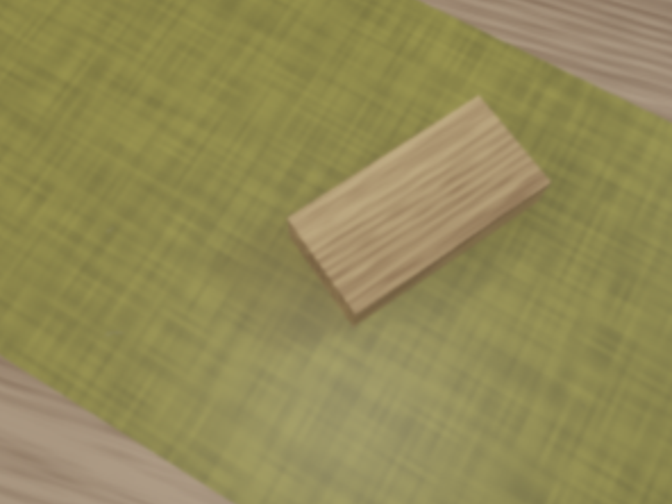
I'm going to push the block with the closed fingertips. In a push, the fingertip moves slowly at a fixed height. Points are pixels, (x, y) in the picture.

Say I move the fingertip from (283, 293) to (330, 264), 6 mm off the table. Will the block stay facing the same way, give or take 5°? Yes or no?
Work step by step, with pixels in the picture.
In the picture, it goes mostly right.
The center of mass is at (417, 209). Projected to the push's height, it's at (415, 215).
The push's line passes through the center of mass.
Pushing right, through the center of mass, slides it with almost no turn.
Answer: Yes
